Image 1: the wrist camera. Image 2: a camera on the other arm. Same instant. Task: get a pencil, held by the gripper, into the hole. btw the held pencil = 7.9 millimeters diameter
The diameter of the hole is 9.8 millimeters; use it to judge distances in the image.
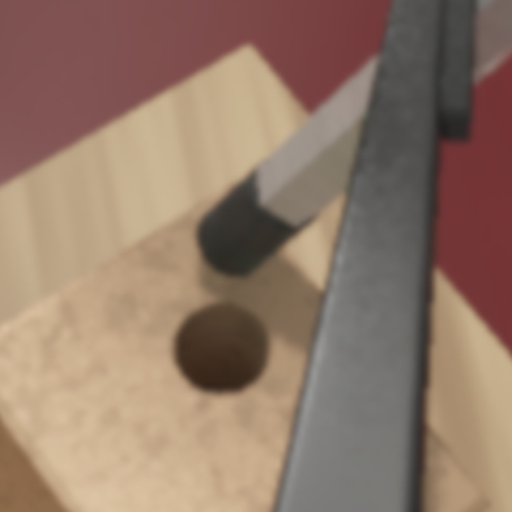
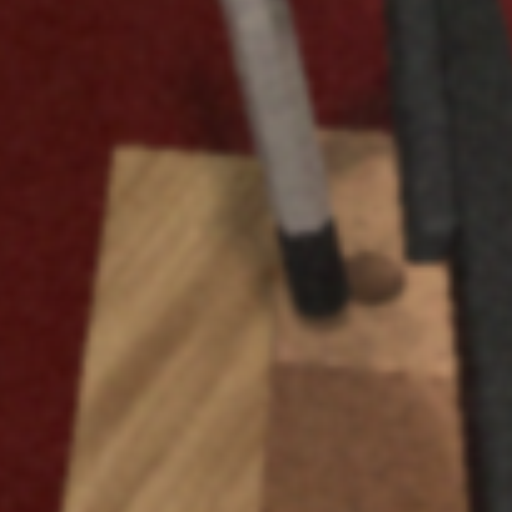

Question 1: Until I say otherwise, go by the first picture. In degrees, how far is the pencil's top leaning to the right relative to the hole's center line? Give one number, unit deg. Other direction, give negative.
+18.7
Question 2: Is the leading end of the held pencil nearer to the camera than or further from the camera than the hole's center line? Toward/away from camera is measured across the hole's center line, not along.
Further
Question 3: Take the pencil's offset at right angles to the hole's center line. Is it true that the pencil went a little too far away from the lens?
Yes
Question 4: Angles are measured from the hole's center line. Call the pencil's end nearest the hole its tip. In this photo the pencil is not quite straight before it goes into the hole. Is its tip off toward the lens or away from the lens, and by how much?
Toward the lens, 3.8°
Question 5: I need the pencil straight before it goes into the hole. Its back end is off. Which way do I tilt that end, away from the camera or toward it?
Toward the camera.
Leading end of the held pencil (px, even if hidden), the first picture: (226,245)
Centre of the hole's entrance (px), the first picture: (222,348)
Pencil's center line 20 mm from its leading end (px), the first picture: (318,164)
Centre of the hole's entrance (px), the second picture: (369,278)
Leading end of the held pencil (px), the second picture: (323,306)
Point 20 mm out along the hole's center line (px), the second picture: (382,174)
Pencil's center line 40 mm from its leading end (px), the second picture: (264,45)
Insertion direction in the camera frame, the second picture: [0.01, 0.73, 0.69]
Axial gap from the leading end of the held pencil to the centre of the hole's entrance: 2.8 mm
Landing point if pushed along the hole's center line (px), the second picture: (322,320)
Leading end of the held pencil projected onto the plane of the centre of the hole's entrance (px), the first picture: (224,256)
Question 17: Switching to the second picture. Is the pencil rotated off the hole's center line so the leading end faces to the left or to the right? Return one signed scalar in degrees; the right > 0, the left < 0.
+15.4
